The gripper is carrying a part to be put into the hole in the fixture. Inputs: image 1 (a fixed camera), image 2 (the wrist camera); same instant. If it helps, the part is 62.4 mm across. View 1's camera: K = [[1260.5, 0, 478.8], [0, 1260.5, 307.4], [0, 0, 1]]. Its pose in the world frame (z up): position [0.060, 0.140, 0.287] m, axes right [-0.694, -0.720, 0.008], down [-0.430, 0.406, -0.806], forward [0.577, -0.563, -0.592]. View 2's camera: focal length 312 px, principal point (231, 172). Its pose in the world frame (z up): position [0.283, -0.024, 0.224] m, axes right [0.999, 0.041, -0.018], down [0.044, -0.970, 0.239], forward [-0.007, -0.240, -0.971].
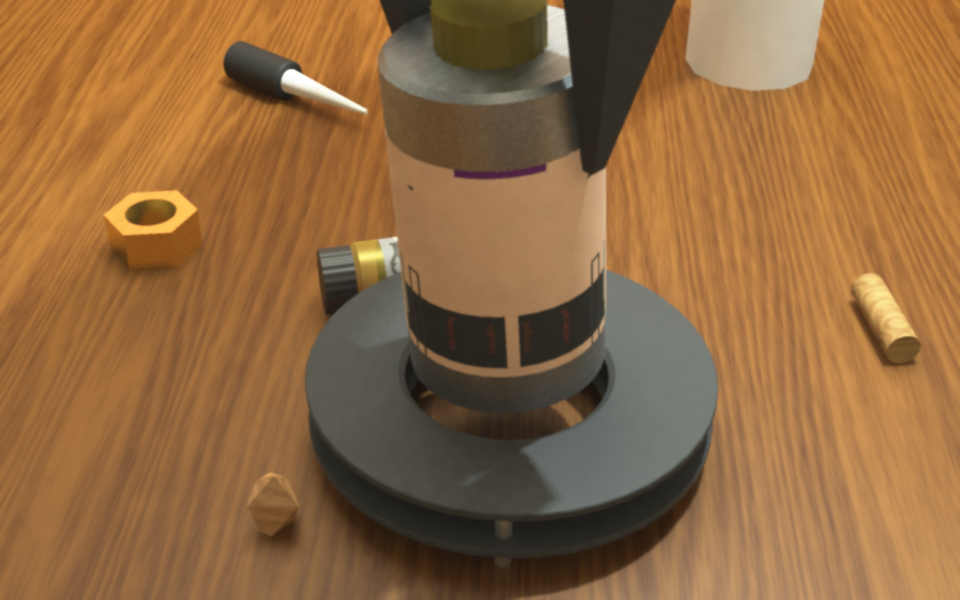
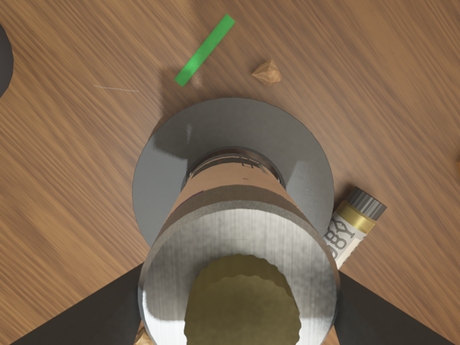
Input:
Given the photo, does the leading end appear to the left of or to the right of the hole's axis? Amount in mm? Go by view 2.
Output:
Left, 1 mm
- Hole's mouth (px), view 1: (506, 368)
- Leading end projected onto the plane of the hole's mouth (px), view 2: (231, 197)
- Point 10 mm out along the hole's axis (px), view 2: (233, 203)
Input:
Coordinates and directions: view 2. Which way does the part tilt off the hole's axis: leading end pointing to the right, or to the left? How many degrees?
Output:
Left, 2°
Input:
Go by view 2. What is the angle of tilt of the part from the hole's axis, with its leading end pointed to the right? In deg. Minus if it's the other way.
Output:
-2
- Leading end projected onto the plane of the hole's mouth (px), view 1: (507, 370)
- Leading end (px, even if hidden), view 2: (231, 201)
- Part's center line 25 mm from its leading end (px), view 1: (504, 290)
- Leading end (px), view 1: (508, 353)
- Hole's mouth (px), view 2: (233, 198)
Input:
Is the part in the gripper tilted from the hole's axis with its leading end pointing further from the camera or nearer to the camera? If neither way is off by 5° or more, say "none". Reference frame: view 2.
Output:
none
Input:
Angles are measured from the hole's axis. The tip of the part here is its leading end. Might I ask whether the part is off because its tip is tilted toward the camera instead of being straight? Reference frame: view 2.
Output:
No
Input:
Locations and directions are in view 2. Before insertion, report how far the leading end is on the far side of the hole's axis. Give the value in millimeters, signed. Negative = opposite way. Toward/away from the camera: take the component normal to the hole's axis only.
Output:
-1
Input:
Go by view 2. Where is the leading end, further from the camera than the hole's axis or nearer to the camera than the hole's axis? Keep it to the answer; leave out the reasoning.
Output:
Nearer
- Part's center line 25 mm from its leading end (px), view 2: (232, 213)
